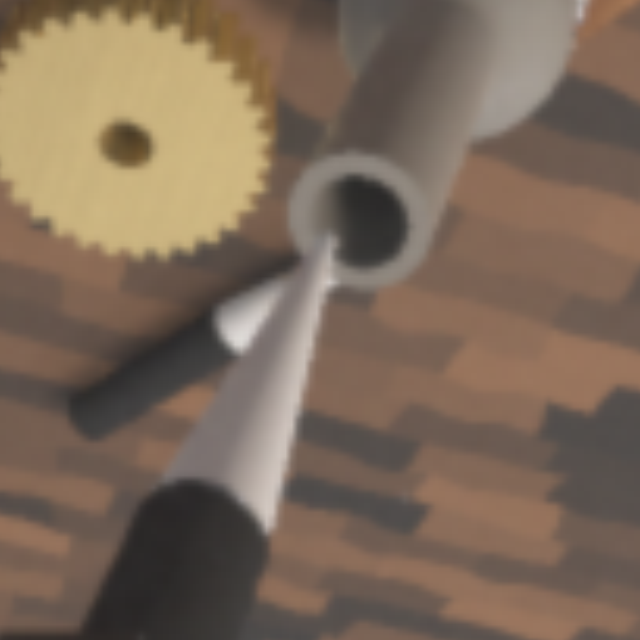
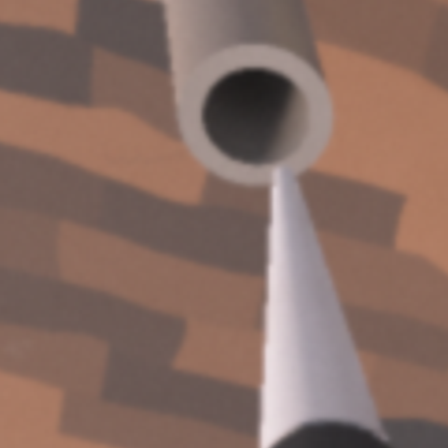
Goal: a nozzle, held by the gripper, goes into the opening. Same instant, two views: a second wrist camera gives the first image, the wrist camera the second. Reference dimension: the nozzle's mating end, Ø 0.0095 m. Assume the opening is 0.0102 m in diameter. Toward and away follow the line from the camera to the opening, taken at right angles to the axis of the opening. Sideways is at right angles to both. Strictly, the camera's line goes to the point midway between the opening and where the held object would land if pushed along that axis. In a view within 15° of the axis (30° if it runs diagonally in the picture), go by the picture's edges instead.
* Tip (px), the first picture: (325, 241)
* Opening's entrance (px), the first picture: (359, 223)
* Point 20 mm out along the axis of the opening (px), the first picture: (309, 326)
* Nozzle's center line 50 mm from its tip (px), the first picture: (176, 599)
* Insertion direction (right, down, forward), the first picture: [0.25, -0.67, 0.70]
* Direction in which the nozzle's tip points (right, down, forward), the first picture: [0.22, -0.70, 0.68]
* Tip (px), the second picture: (284, 175)
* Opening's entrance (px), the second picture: (256, 117)
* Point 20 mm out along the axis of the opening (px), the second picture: (278, 232)
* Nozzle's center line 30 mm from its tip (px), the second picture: (312, 367)
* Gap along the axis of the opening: 7.8 mm
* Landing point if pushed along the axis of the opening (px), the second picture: (275, 132)
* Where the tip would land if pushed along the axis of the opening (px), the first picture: (344, 204)
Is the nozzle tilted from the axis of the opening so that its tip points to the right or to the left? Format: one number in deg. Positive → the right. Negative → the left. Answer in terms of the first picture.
-2
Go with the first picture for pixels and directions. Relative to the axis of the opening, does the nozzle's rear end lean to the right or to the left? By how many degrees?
Right, 2°
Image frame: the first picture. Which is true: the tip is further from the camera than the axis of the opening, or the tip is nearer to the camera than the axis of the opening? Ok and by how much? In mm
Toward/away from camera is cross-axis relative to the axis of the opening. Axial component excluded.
Nearer, 1.1 mm
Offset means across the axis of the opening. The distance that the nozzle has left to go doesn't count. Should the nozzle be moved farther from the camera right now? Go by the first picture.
Yes
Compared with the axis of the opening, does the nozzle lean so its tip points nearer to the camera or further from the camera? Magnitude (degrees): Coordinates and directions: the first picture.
Nearer, 1°
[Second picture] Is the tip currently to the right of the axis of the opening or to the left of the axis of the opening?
Right
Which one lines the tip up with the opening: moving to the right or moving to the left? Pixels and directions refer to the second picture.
Left
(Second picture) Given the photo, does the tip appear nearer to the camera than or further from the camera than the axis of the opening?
Further
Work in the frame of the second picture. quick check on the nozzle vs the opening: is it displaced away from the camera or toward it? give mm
away from the camera, 1.9 mm
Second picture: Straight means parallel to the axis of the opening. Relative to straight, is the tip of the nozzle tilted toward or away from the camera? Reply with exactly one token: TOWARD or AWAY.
AWAY
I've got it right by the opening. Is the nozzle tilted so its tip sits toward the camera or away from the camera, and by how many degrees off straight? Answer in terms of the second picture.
Tip away from the camera, 2°
